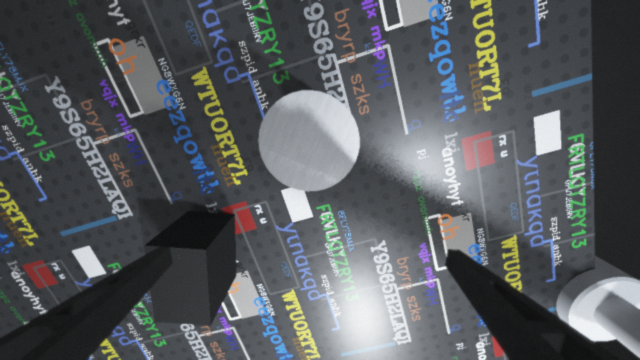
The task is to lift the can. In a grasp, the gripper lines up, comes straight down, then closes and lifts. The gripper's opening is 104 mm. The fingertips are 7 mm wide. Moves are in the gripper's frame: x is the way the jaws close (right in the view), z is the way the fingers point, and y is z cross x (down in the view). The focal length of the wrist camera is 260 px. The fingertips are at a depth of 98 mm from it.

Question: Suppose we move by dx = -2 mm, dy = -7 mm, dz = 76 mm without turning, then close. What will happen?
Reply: It slips out as the fingers close.
